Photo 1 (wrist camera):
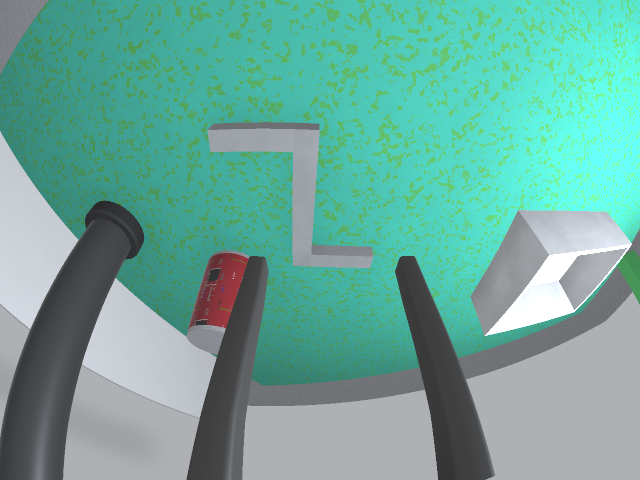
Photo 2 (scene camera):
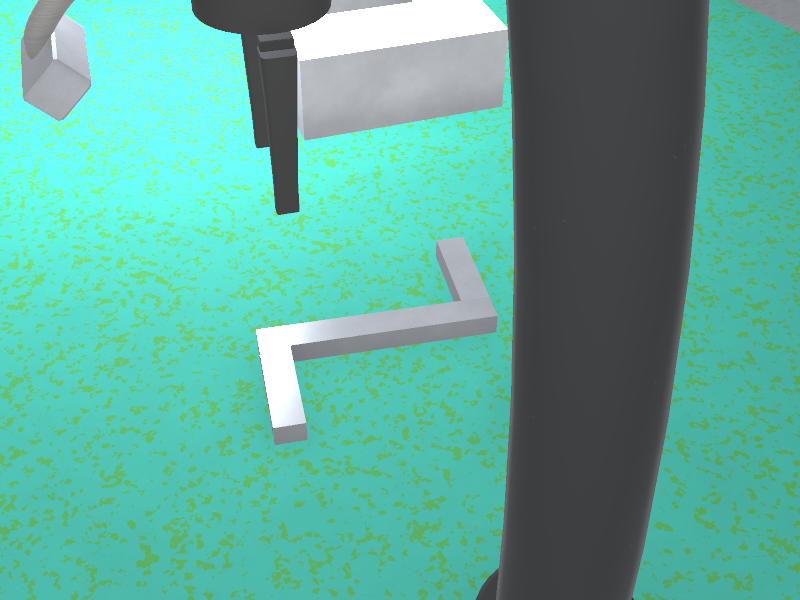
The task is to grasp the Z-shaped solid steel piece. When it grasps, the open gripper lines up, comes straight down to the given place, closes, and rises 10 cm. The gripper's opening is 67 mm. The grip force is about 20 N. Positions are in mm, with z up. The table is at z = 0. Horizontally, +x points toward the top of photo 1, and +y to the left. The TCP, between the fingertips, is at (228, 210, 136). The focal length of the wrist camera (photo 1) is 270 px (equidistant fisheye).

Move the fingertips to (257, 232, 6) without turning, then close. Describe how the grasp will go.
A finger hits the Z-shaped solid steel piece on the way in.

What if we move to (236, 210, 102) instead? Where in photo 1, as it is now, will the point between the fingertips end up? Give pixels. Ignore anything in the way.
(330, 211)

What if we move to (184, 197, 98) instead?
(346, 264)

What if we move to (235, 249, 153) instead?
(251, 284)

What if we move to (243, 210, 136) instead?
(334, 245)

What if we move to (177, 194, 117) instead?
(352, 291)

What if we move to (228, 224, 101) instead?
(307, 221)

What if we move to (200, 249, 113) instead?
(269, 267)

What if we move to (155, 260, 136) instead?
(260, 329)
